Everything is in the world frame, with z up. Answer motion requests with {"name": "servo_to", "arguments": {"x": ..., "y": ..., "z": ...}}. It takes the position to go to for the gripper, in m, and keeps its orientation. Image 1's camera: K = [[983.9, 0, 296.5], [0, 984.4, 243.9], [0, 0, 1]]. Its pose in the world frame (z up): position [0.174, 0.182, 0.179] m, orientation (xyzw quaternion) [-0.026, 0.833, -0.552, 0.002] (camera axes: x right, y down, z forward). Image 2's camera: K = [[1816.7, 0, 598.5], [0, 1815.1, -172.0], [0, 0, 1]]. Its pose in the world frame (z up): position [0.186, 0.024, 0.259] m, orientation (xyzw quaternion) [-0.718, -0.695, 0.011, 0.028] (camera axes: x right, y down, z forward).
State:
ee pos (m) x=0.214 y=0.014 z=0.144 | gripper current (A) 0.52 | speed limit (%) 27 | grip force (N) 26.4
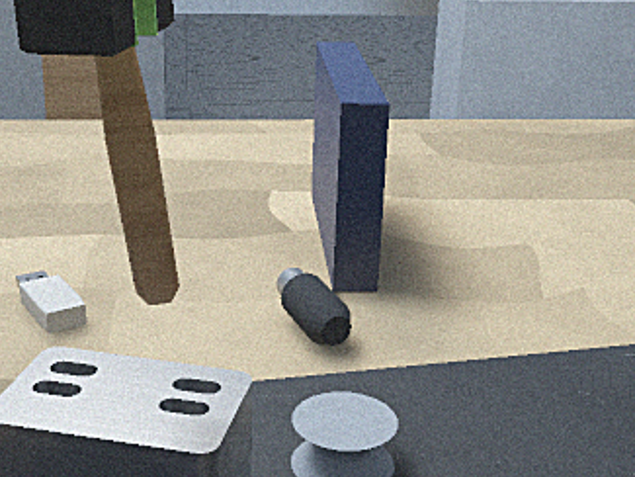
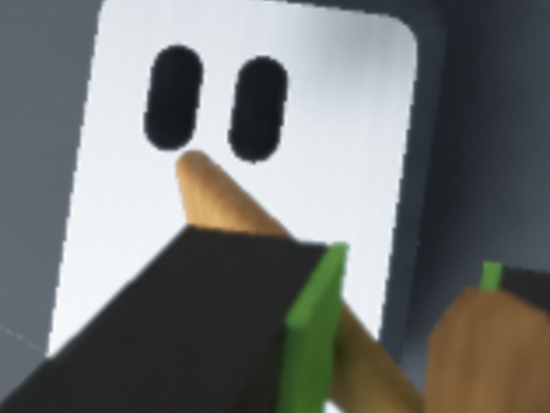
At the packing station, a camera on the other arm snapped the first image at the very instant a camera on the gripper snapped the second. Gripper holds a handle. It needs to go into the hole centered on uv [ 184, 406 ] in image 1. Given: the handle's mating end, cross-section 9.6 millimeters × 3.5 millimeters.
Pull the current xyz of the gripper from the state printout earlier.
x=0.214 y=0.014 z=0.144
